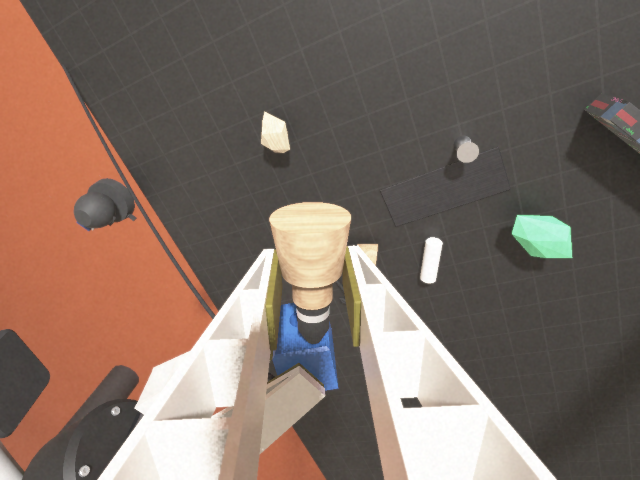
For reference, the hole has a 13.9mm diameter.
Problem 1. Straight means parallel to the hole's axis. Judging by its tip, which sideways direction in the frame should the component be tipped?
Right
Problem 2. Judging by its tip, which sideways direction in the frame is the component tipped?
Left
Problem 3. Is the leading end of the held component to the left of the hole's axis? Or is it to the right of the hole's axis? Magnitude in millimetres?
right, 2 mm
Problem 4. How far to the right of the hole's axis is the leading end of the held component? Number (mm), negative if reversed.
2
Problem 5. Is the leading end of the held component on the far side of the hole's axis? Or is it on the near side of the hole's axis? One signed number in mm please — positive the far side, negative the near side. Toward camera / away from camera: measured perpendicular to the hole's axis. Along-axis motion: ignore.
-18
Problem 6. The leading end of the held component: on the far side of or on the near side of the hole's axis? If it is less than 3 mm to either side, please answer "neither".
near side
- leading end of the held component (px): (313, 338)
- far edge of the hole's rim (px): (301, 308)
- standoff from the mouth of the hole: 2 mm
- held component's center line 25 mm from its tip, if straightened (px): (302, 291)
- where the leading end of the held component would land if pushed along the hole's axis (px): (314, 342)
